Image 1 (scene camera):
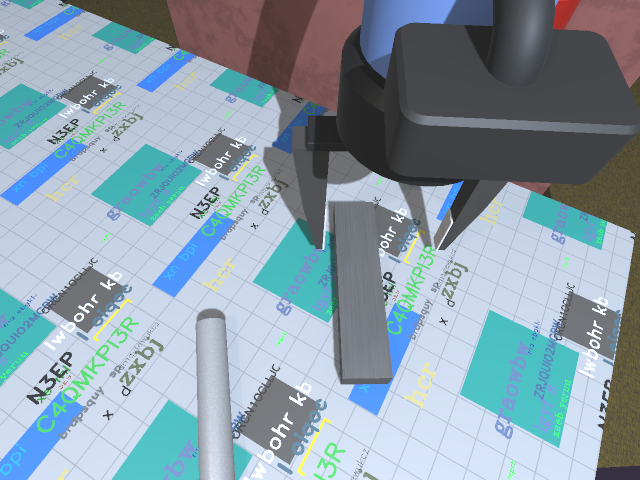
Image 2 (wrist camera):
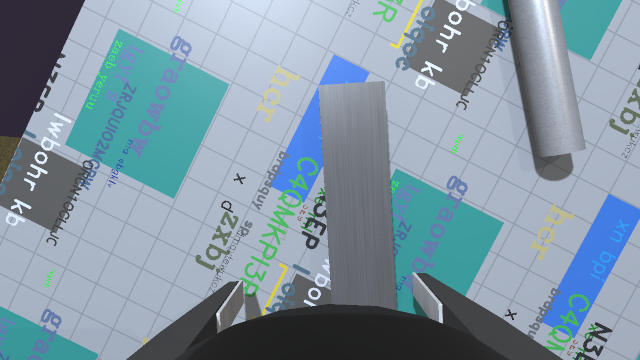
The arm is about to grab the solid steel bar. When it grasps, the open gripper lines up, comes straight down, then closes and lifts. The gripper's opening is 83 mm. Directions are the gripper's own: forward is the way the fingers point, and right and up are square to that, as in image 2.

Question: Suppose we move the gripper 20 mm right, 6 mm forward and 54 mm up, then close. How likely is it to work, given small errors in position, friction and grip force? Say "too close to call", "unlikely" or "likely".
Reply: likely

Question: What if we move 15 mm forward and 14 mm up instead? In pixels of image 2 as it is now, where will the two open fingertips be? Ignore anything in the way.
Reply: (247, 255) and (403, 248)
